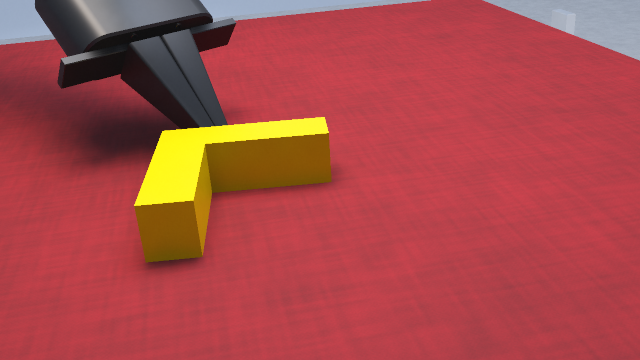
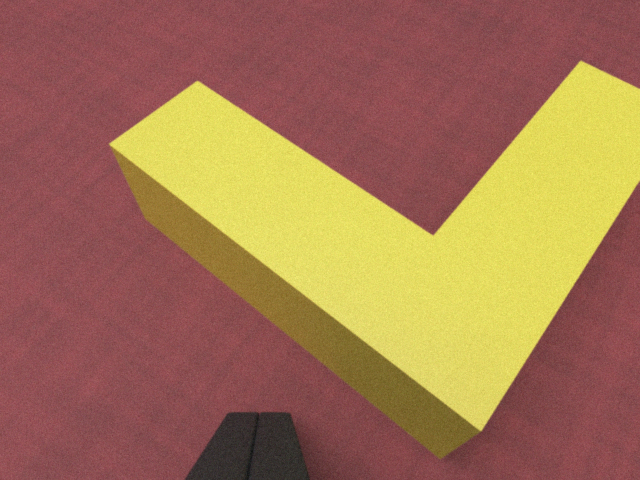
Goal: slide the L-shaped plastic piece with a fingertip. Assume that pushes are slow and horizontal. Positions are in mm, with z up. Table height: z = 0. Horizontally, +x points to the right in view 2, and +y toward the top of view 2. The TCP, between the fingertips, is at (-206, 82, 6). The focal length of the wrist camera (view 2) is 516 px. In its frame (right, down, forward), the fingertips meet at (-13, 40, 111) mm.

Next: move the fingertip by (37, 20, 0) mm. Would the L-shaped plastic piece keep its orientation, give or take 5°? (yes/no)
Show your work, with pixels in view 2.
The push goes from (259, 426) to (424, 337).
In view 2, it goes mostly right.
The center of mass is at (413, 235). Projected to the push's height, it's at (406, 255).
The push's line passes below the center of mass.
Pushing right, below the center of mass, turns it counterclockwise.
Answer: no
